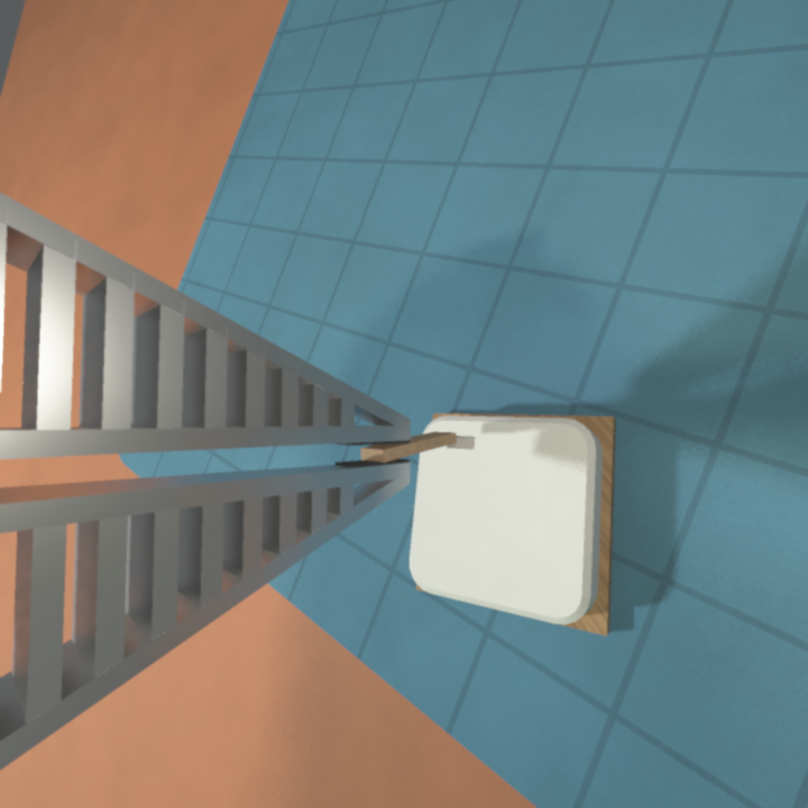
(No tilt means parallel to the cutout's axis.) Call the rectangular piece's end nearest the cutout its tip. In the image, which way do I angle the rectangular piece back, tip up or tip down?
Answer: Tip down

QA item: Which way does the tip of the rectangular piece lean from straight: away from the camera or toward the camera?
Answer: The tip leans 8.1° toward the camera.

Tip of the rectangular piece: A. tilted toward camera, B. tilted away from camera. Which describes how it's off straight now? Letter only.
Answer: A

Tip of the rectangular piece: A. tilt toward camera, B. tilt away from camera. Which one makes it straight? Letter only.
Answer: B
